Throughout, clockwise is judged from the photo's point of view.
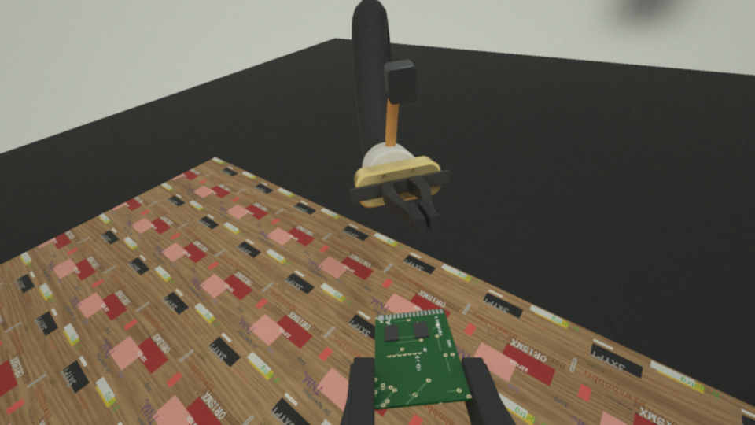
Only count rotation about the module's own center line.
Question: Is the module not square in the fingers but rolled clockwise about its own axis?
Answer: No
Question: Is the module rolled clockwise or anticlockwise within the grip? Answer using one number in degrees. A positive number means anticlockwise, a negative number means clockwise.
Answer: 8
